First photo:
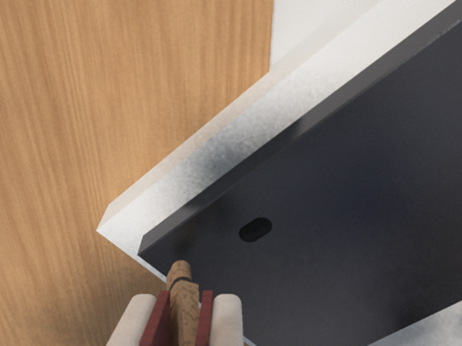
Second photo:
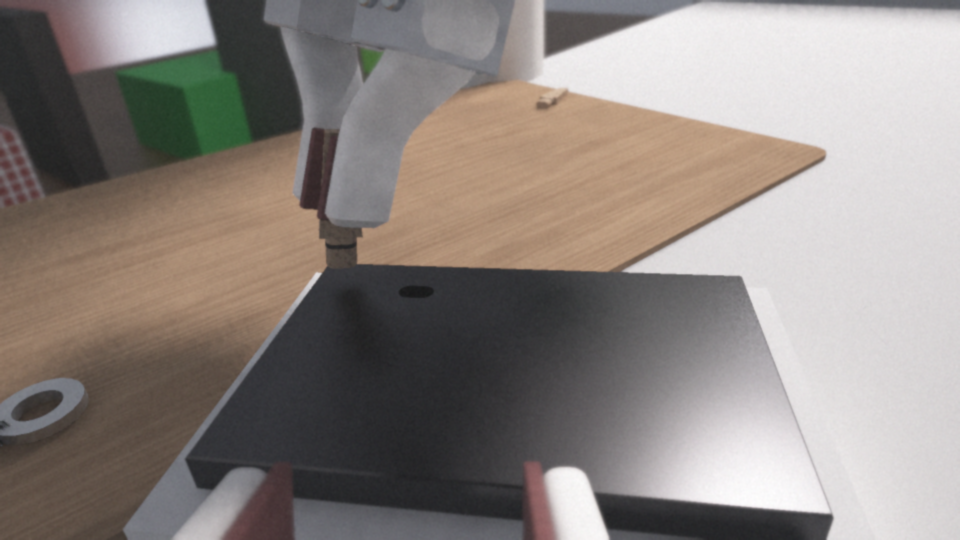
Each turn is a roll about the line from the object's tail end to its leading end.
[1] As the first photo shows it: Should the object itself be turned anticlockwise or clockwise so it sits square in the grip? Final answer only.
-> Anticlockwise

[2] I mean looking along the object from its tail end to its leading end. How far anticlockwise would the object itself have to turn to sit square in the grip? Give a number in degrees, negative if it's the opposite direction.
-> 26

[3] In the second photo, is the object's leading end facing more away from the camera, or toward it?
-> Away

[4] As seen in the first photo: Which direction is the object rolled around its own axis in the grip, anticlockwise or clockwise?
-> Clockwise

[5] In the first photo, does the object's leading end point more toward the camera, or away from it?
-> Away

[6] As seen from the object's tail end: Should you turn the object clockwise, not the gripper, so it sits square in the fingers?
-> No
